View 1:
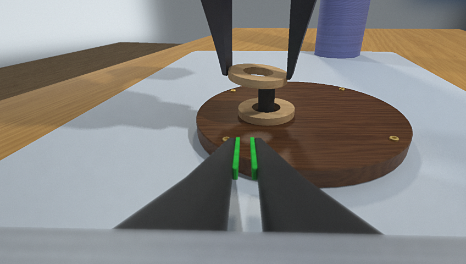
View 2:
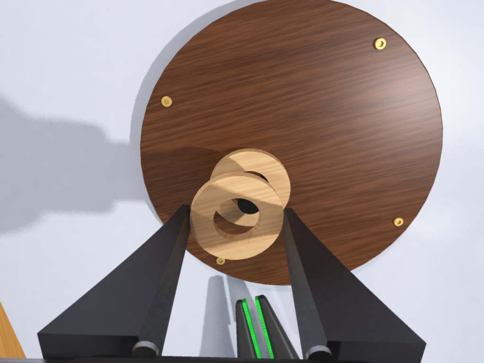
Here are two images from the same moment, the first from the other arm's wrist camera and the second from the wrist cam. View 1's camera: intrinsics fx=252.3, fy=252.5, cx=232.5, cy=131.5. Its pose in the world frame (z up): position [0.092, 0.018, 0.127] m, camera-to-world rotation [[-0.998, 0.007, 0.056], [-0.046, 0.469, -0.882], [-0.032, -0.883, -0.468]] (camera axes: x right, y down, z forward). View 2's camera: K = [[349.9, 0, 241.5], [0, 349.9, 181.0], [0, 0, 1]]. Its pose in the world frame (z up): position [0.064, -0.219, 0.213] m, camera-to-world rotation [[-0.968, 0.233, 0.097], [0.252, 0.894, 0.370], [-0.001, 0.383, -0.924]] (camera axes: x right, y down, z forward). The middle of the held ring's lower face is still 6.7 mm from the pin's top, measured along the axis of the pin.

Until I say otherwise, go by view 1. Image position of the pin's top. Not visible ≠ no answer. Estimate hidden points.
(266, 88)
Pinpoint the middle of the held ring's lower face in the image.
(257, 79)
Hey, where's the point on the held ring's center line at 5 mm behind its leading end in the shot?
(258, 71)
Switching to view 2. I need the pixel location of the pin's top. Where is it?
(250, 203)
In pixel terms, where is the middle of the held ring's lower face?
(236, 214)
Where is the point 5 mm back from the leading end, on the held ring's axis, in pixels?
(237, 219)
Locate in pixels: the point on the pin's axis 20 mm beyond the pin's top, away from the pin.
(251, 225)
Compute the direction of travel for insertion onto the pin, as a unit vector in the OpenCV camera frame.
[0.00, -0.38, 0.92]
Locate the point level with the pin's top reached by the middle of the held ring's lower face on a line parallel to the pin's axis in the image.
(236, 207)
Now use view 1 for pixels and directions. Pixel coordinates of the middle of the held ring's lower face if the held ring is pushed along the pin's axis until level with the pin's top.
(257, 88)
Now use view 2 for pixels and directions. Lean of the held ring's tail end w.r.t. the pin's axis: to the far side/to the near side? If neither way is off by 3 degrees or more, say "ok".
ok
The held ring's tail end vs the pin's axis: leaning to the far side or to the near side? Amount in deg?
0 degrees
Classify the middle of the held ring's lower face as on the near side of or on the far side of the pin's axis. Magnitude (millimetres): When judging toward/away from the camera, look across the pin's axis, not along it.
2.1 mm to the far side
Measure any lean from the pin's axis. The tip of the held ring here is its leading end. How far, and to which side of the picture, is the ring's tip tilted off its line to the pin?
6° to the left
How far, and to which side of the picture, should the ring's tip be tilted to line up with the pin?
6° to the right
